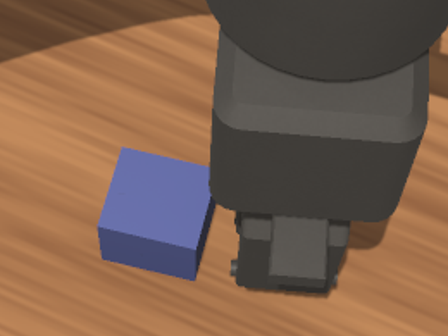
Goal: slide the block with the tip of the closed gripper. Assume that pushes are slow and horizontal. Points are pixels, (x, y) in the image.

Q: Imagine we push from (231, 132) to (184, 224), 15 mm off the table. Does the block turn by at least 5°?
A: Yes

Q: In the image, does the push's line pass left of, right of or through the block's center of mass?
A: Right of it

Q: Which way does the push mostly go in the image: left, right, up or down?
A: down
